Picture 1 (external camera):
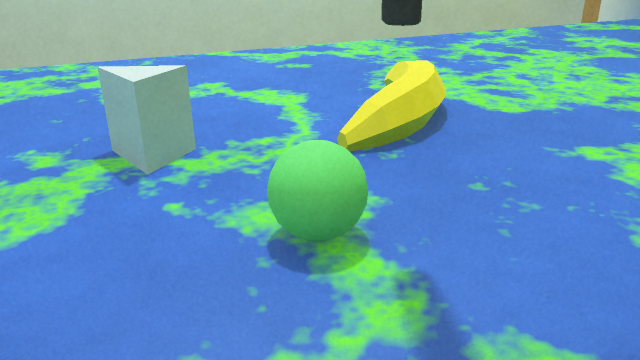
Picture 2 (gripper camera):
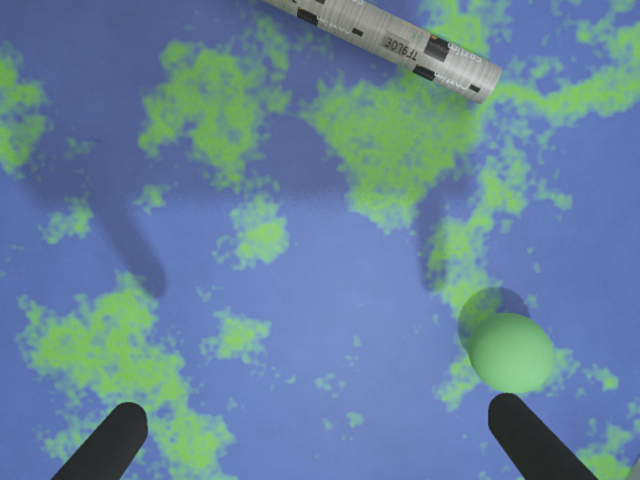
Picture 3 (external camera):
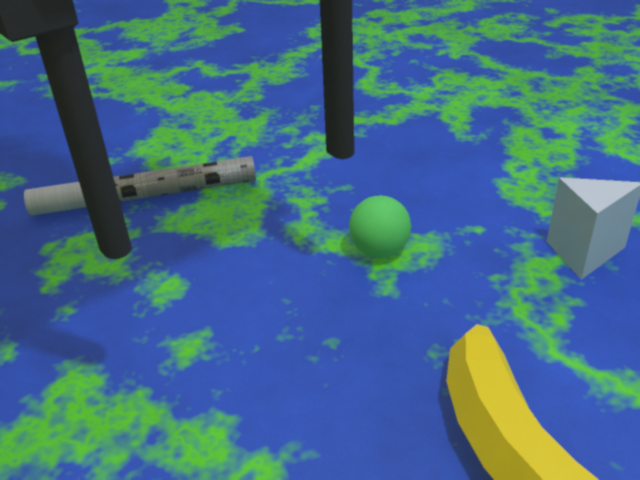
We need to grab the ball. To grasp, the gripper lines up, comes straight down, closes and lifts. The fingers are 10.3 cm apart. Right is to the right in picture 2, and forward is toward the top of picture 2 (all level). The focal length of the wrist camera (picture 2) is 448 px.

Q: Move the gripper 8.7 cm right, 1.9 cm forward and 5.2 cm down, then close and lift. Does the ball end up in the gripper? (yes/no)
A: no

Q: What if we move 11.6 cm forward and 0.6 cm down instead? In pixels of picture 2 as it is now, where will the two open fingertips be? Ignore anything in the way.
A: [137, 27] and [496, 21]
